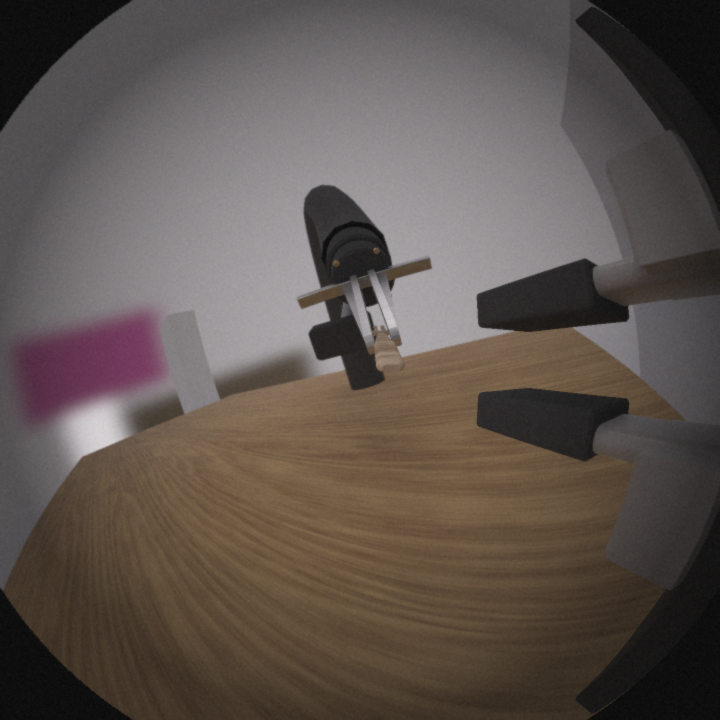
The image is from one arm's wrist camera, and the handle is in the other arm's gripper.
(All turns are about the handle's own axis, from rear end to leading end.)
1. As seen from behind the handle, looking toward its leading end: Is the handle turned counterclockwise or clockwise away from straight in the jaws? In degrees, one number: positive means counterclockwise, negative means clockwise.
+15
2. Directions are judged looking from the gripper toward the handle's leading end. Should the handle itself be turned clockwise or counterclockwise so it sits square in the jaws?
clockwise
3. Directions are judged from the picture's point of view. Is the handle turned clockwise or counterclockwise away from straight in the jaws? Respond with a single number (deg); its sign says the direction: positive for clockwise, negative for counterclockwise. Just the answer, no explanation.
+15
